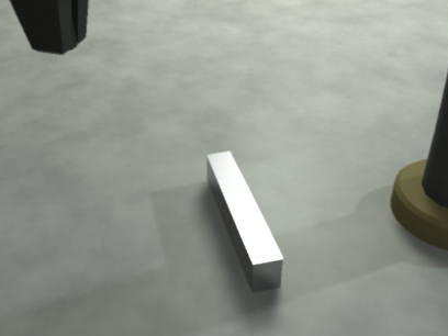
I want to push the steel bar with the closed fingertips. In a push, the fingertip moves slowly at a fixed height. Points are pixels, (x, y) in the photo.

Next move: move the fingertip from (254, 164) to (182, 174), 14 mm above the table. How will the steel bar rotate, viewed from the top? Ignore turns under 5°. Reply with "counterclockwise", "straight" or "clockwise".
counterclockwise
